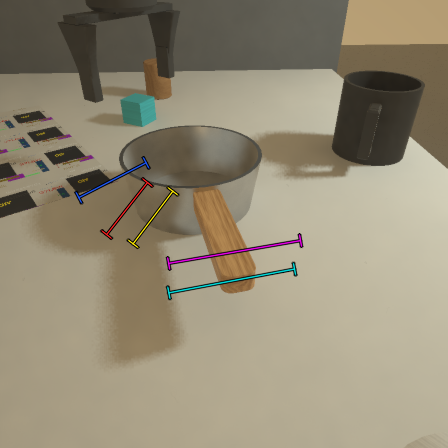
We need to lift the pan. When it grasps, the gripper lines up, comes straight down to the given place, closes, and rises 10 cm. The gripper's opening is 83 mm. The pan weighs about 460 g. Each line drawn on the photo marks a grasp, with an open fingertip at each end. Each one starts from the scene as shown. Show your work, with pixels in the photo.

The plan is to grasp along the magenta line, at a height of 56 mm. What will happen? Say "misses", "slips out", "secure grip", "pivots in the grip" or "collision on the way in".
Open fingertips: (168, 263) and (300, 240)
Way in: clear.
Between the pads: nothing. They close 8 mm short of it.
Answer: misses

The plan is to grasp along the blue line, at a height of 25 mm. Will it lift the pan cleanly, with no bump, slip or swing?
Open fingertips: (78, 197) and (146, 162)
Way in: a finger hits the pan at (141, 135).
Answer: No.
